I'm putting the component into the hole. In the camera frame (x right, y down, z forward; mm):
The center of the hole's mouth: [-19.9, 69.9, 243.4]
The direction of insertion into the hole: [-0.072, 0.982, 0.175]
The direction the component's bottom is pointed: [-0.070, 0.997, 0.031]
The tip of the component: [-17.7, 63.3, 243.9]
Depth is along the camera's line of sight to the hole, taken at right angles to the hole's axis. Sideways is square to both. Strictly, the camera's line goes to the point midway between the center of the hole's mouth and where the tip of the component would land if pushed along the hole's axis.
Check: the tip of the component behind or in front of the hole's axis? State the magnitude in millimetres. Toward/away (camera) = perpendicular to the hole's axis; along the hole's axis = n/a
1.6 mm behind
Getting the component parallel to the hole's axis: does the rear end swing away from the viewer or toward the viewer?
toward
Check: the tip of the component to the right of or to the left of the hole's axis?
right
